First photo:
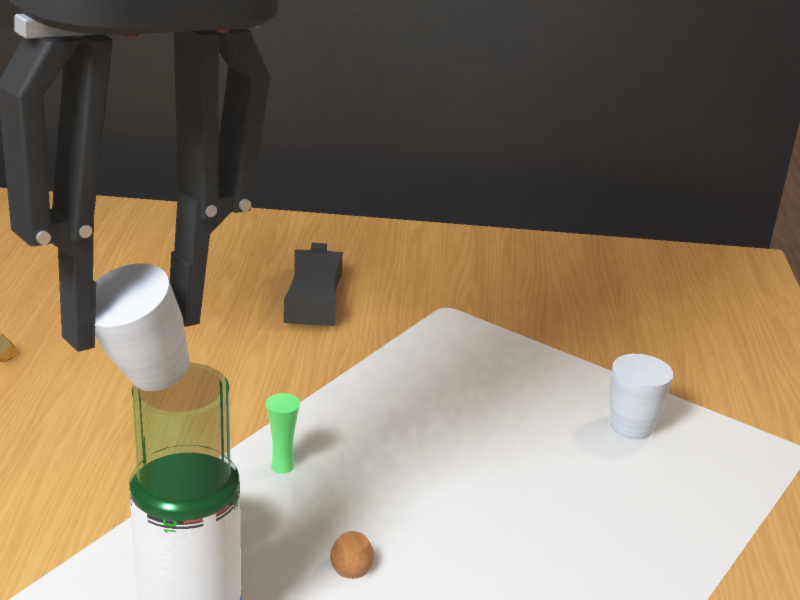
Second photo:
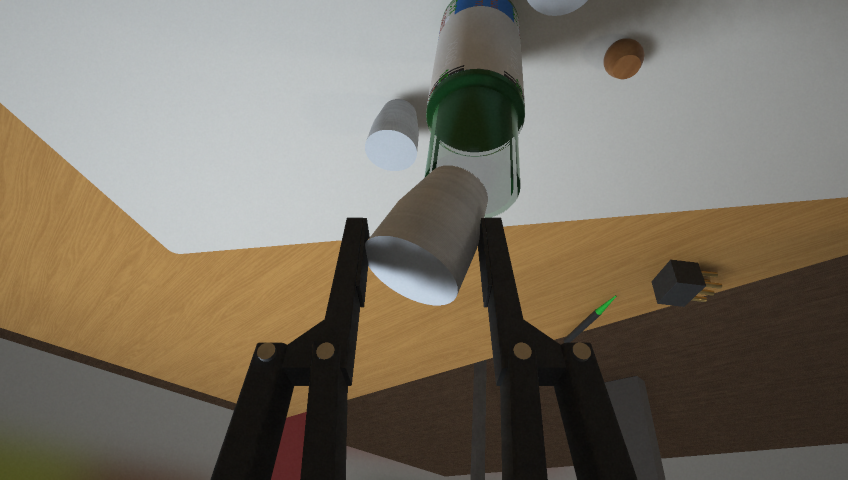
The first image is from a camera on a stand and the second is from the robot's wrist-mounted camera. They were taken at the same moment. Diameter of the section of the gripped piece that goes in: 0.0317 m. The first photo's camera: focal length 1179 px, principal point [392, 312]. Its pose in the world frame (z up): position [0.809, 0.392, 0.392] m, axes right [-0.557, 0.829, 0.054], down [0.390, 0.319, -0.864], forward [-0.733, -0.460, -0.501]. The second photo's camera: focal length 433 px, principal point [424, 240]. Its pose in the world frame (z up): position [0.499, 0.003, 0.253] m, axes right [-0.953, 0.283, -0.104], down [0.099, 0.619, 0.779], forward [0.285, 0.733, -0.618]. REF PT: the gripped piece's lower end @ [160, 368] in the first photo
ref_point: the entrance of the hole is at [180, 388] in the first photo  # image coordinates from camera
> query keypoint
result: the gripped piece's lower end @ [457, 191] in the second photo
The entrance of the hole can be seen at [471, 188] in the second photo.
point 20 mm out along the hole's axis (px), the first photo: [178, 344]
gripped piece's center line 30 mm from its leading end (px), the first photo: [133, 313]
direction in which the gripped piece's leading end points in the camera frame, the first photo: [0.20, 0.71, 0.67]
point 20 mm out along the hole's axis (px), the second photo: [469, 227]
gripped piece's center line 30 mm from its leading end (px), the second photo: [422, 250]
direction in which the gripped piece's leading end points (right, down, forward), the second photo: [0.43, -0.72, 0.55]
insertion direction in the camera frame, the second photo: [0.10, -0.78, 0.62]
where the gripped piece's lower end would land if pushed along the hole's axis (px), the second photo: [458, 176]
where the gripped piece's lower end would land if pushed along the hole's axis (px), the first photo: [161, 385]
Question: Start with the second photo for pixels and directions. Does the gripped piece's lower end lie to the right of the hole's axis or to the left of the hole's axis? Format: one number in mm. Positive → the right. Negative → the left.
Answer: -5.2
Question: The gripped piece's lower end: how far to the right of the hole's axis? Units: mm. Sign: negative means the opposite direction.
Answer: -5.2
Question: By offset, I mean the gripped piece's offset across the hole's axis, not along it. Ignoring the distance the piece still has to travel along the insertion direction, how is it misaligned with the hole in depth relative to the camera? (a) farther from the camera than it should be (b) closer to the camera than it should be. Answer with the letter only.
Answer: b
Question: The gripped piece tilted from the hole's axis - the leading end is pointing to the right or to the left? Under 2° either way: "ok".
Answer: right
